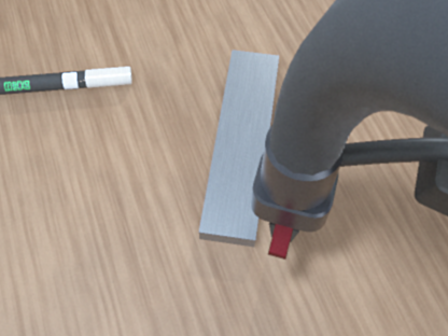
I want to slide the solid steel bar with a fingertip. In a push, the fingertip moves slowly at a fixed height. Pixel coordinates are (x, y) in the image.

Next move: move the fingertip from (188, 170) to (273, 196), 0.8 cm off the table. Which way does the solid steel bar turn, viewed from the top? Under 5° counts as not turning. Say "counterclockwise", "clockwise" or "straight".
counterclockwise
